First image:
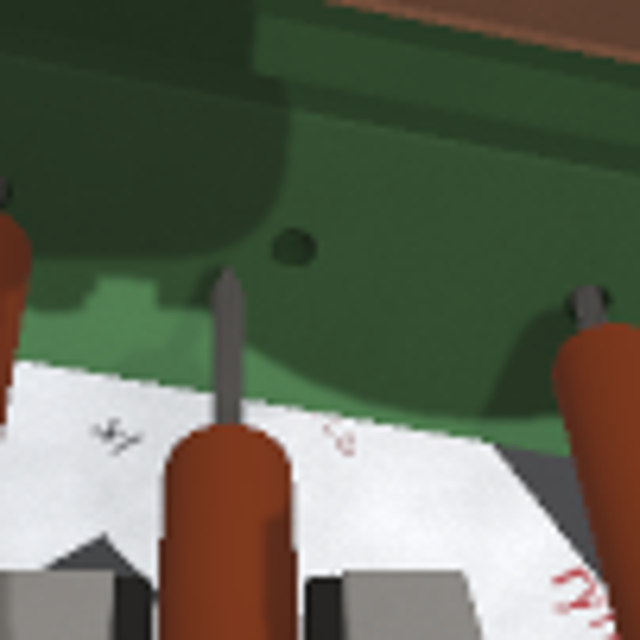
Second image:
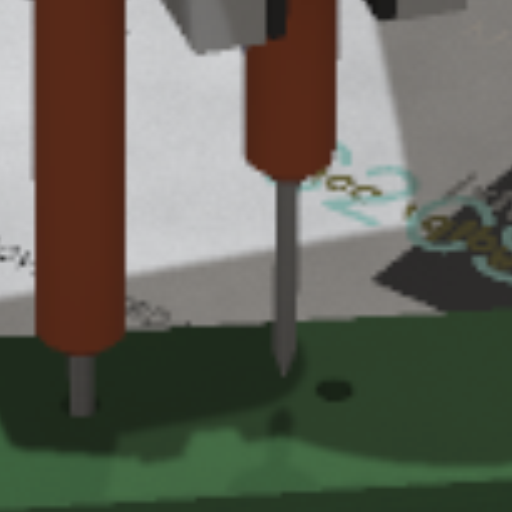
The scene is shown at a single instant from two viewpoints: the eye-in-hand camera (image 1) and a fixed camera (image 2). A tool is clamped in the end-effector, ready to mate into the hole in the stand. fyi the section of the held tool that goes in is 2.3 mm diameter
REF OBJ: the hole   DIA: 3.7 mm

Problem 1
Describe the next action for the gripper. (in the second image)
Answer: Move the tool 5.1 mm right and 1.8 mm away from the camera. Then slide it straight in.
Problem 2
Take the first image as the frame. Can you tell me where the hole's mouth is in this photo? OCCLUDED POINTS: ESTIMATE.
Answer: (293, 250)
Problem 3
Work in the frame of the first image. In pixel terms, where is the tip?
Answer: (228, 268)
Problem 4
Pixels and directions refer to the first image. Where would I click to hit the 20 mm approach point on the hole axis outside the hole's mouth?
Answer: (301, 393)
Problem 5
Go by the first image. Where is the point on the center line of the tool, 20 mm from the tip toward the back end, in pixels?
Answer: (228, 415)
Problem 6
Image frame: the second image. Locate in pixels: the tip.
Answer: (283, 375)
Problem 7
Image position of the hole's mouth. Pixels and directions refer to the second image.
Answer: (334, 389)
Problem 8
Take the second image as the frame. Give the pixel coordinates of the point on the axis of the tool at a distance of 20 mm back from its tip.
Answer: (287, 209)
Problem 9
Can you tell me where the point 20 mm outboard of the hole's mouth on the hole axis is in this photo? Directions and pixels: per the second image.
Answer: (338, 225)
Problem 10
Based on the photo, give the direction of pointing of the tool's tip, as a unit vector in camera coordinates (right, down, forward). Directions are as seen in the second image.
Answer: [-0.06, 0.79, 0.61]
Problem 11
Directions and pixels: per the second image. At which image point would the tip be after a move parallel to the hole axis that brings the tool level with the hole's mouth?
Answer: (283, 398)
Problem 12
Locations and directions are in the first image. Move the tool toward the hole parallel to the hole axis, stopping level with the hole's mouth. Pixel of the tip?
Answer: (228, 249)
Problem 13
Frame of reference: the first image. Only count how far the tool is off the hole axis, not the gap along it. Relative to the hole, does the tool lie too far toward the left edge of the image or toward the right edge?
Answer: It lies too far toward the left edge.
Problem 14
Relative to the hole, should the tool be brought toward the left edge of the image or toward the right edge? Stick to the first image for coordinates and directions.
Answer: It should be brought toward the right edge.
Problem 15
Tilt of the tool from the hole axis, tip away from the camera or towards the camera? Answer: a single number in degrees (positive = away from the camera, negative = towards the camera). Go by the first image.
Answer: 0
